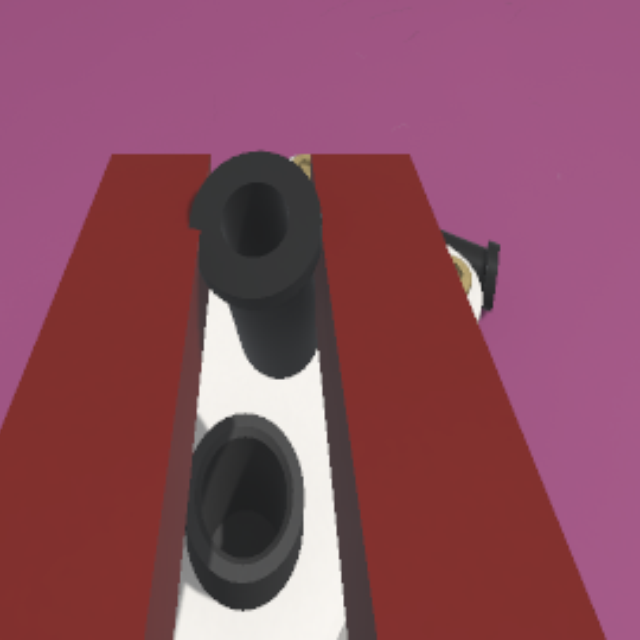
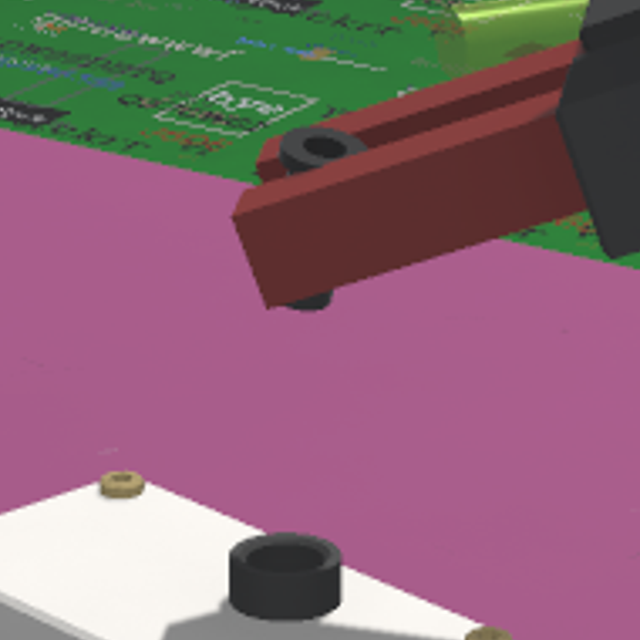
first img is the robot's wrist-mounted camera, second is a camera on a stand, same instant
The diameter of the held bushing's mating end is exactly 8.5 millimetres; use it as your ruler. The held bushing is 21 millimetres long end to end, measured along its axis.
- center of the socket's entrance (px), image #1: (244, 490)
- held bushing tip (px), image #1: (279, 324)
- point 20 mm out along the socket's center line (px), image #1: (242, 393)
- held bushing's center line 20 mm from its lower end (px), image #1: (256, 225)
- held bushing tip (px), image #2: (299, 295)
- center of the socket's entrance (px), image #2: (285, 554)
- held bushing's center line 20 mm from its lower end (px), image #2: (323, 155)
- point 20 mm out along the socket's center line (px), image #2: (285, 412)
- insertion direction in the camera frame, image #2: [0.00, 0.87, 0.49]
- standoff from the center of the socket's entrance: 35 mm
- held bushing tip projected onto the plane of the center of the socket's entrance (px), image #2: (299, 543)
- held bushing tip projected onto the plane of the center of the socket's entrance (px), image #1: (276, 506)

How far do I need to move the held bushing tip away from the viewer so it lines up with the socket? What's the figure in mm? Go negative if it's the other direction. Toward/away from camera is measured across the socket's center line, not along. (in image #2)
-4

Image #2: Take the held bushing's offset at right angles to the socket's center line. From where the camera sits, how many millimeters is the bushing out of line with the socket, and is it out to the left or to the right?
2 mm, to the right

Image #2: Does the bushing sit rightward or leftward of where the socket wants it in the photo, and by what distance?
Rightward, 2 mm

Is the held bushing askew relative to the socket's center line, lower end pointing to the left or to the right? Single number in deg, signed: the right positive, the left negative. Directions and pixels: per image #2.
-9

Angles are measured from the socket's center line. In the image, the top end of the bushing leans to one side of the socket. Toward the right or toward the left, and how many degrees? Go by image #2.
Toward the right, 9°

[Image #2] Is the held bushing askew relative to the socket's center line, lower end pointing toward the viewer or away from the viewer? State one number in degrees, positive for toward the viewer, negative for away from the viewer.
-8

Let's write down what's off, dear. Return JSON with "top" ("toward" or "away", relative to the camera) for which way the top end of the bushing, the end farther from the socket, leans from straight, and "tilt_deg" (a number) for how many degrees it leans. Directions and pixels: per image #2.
{"top": "toward", "tilt_deg": 8}
